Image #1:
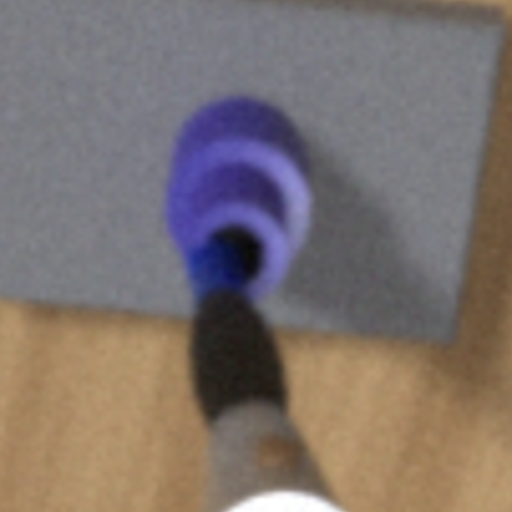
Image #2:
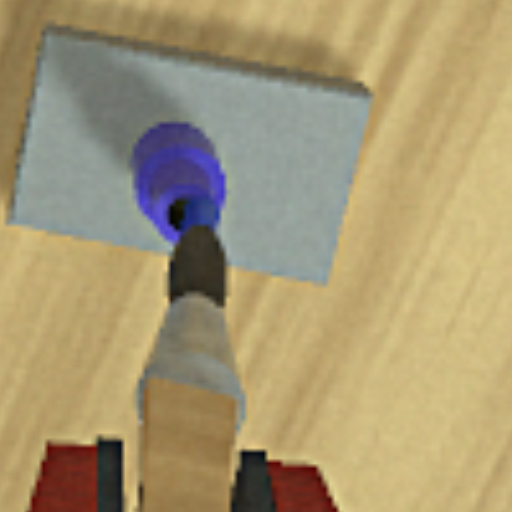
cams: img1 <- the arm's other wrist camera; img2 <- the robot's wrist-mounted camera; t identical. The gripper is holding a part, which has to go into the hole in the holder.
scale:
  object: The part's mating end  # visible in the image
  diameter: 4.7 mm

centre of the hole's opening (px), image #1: (235, 254)
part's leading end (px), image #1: (213, 265)
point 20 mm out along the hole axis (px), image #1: (229, 355)
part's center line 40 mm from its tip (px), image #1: (263, 487)
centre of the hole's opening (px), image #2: (186, 215)
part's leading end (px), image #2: (201, 211)
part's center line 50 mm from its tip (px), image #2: (190, 395)
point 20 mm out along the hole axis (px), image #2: (200, 276)
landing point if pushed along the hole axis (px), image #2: (201, 210)
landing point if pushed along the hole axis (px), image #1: (213, 264)

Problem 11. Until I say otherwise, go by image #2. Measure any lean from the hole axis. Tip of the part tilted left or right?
Right

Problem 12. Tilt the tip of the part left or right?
Left

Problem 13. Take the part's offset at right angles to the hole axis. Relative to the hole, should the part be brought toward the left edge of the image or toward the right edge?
It should be brought toward the left edge.

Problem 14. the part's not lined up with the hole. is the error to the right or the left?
to the right
